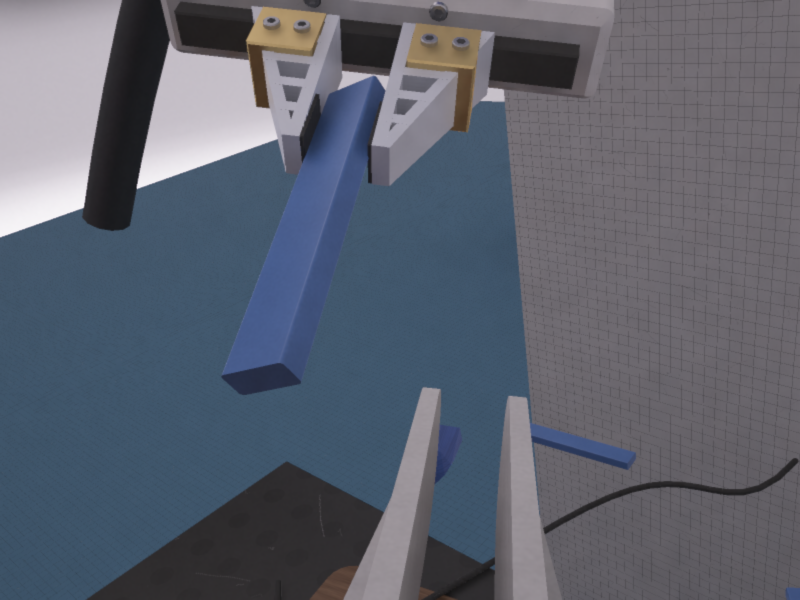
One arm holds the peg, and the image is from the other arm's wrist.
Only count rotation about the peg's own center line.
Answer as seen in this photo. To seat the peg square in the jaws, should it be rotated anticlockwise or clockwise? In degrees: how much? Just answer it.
Clockwise, 31 degrees
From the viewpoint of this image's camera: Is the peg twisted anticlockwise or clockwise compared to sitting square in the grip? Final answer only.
Anticlockwise
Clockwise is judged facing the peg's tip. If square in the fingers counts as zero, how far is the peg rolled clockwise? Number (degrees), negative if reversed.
-31
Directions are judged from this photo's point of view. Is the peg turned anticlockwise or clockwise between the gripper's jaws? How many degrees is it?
Anticlockwise, 31 degrees
